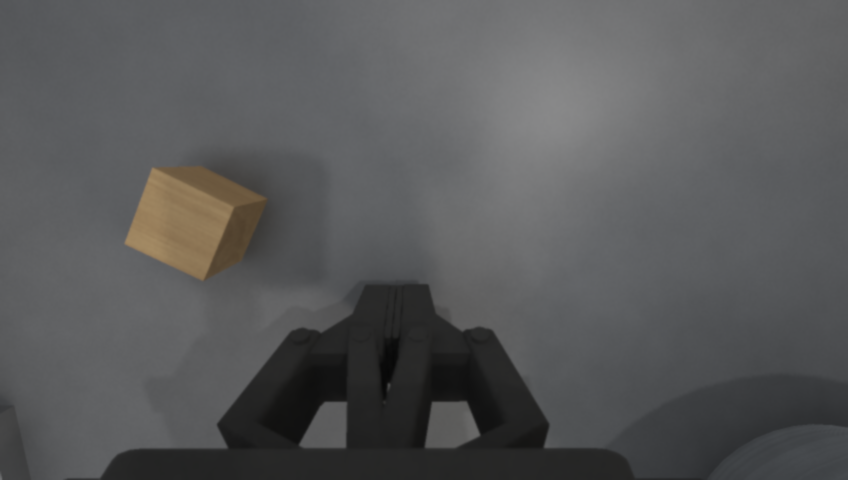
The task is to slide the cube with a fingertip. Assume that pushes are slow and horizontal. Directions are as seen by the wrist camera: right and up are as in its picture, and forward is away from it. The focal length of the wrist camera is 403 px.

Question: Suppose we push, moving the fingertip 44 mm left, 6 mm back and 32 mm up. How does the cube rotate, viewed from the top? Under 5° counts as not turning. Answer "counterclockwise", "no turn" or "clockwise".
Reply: counterclockwise

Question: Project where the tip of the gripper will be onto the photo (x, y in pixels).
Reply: (247, 203)

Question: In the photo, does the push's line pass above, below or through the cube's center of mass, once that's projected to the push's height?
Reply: Above it

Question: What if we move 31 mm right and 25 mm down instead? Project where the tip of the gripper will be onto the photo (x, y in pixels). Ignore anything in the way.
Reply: (499, 388)
